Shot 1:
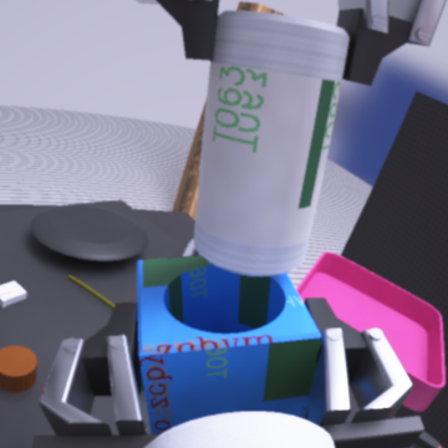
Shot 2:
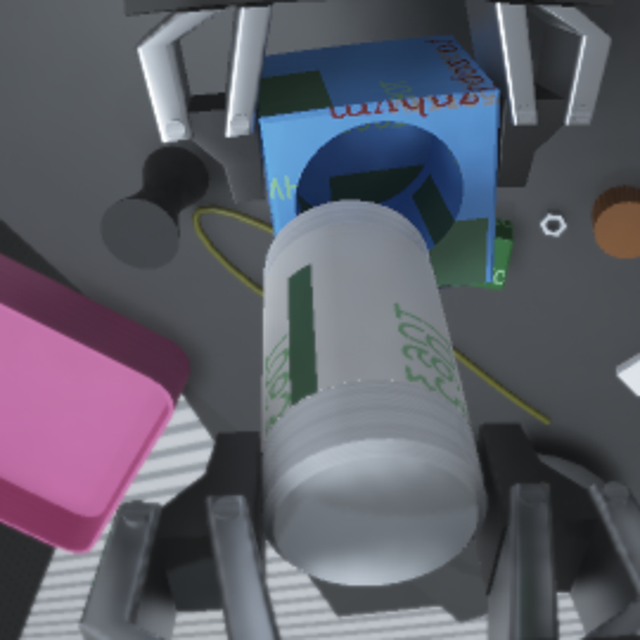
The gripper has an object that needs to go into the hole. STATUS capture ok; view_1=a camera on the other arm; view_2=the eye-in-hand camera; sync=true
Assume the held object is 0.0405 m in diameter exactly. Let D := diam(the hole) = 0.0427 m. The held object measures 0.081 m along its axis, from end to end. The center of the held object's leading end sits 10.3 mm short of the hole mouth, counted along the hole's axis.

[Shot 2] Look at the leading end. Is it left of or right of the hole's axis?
left
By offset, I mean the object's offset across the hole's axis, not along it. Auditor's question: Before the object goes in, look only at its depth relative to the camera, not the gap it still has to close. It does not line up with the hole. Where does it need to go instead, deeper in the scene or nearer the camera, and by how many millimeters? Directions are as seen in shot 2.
Nearer the camera, 10 mm
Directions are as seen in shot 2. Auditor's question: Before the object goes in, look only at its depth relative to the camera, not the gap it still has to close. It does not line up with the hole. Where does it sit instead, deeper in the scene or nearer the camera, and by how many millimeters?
Deeper in the scene, 10 mm
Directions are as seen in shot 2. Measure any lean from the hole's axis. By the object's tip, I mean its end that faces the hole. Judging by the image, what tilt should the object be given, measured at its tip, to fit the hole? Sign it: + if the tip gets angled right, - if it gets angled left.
-5°
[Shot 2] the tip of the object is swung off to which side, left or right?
right
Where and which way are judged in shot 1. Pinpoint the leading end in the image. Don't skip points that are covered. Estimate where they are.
(249, 250)
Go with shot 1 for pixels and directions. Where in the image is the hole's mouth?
(224, 295)
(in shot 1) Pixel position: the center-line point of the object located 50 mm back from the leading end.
(269, 114)
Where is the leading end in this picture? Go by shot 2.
(347, 267)
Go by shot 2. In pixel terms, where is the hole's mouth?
(380, 198)
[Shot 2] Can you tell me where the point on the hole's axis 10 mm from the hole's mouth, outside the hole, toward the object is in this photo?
(388, 218)
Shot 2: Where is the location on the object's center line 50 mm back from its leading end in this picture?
(362, 405)
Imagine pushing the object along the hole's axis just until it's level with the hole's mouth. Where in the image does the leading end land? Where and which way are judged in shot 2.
(341, 245)
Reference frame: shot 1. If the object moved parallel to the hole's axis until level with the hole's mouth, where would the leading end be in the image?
(247, 274)
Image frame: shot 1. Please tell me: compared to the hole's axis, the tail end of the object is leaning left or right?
right
